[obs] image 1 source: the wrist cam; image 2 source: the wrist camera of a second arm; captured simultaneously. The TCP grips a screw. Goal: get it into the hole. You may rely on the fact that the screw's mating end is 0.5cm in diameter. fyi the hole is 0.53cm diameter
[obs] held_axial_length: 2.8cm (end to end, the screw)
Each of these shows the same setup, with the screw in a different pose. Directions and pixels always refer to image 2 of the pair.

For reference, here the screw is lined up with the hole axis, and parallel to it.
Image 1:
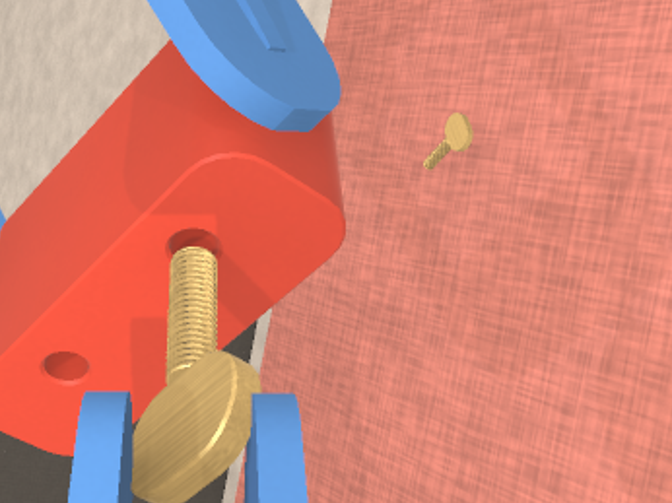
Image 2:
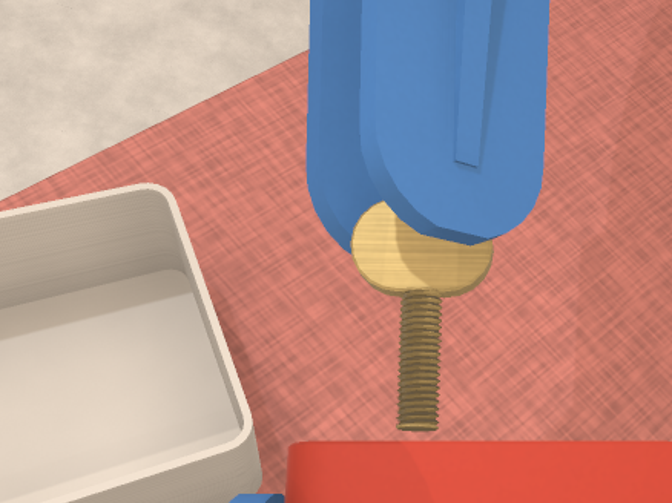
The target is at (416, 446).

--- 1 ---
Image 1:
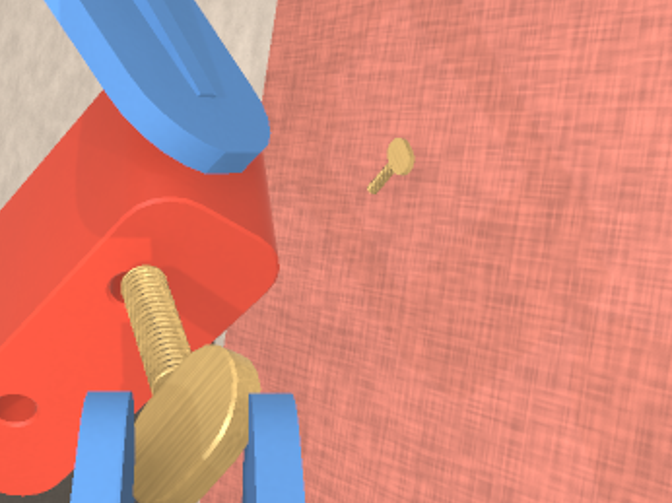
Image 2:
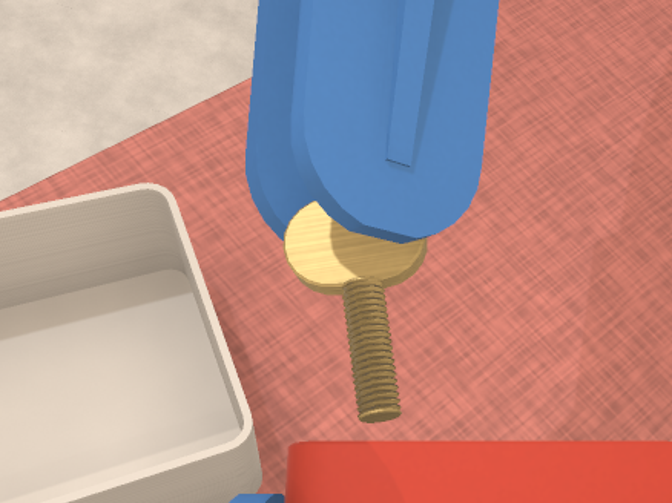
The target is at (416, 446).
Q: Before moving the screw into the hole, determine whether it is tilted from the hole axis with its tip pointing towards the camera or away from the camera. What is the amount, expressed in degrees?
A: towards, 7°
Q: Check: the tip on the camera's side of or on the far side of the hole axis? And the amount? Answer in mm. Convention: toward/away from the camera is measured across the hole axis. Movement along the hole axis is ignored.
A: camera's side, 1.1 mm
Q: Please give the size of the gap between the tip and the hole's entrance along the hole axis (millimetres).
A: 3.1 mm

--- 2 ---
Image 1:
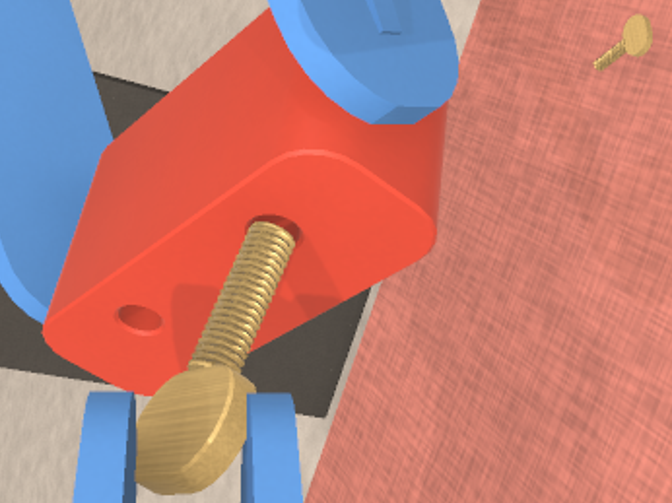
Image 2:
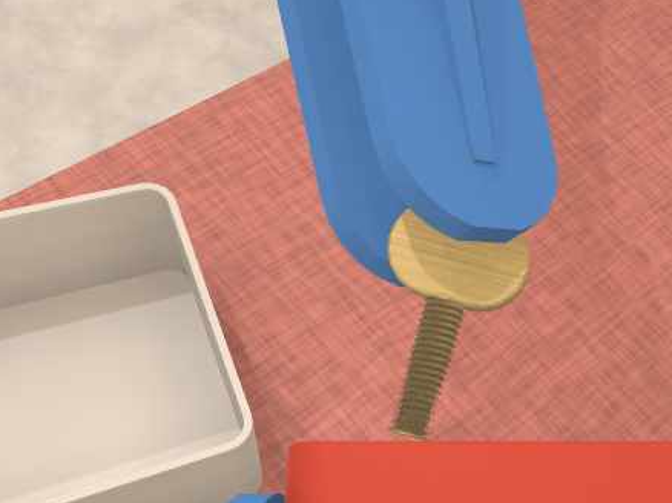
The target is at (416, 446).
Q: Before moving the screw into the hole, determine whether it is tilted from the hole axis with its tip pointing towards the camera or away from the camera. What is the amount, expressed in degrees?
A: away, 6°
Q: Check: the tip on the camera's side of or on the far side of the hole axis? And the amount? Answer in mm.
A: camera's side, 0.6 mm
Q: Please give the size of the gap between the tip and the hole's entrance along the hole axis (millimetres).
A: 1.1 mm

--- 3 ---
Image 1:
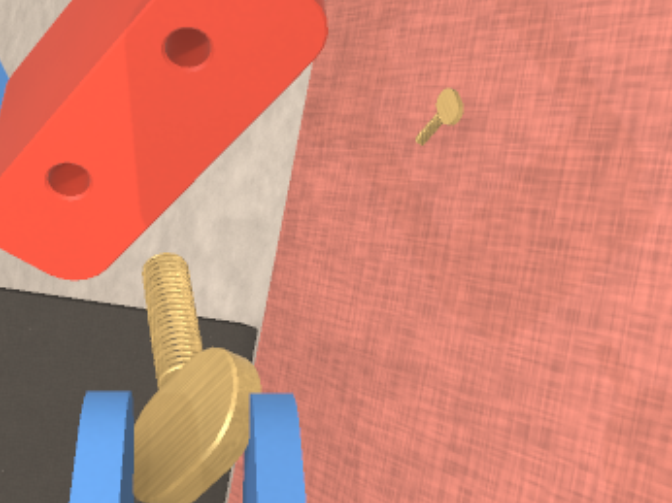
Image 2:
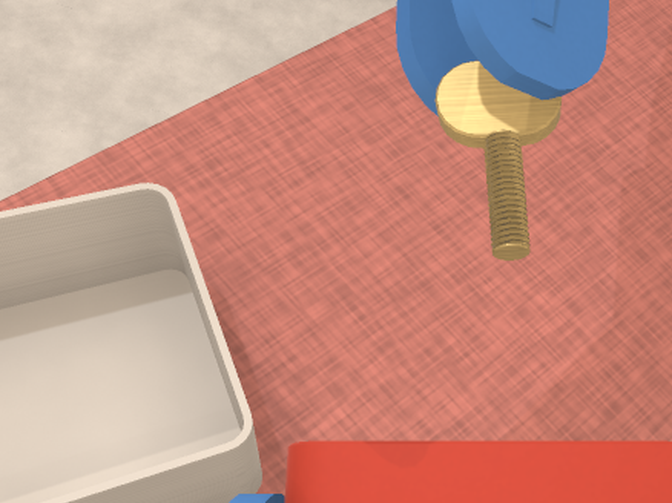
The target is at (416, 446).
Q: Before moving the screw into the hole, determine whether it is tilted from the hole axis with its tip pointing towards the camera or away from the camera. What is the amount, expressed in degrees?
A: towards, 7°
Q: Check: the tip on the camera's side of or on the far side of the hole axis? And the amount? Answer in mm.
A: far side, 4.6 mm
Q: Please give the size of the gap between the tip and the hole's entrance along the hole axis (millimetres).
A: 24.8 mm

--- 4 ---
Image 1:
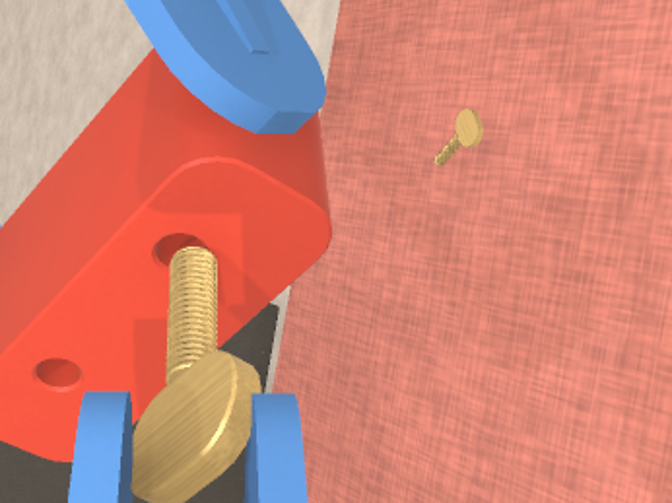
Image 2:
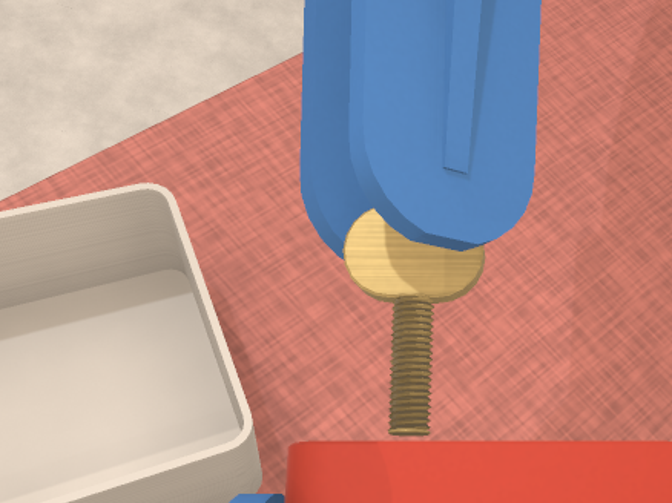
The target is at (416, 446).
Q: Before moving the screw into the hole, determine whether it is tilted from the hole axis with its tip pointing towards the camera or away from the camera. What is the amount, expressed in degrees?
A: 0°
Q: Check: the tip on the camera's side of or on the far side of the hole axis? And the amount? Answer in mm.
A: far side, 1.1 mm
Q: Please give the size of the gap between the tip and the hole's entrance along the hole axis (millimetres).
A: 1.5 mm

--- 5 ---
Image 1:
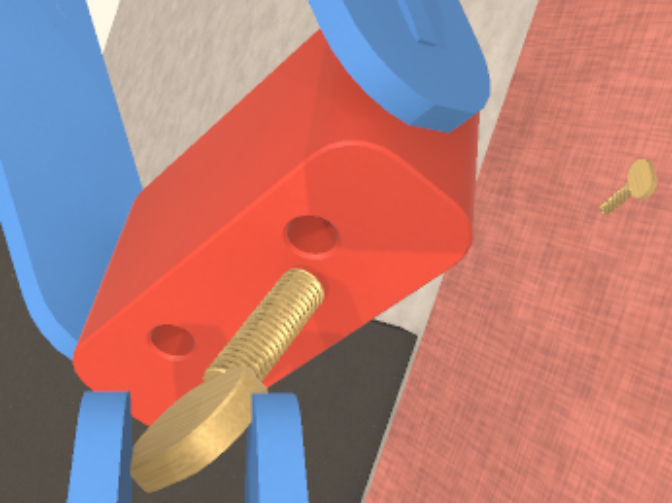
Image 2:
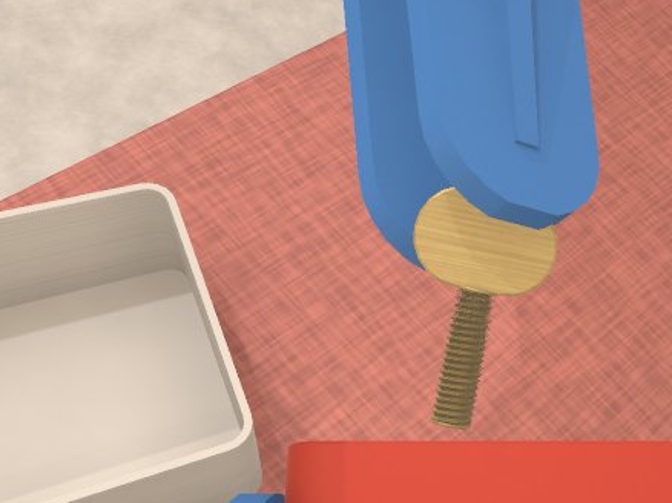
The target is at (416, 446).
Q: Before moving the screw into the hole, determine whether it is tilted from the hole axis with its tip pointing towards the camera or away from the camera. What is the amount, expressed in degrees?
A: away, 17°
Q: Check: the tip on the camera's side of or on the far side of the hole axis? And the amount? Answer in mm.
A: far side, 2.2 mm
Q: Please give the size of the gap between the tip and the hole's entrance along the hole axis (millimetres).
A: 2.8 mm
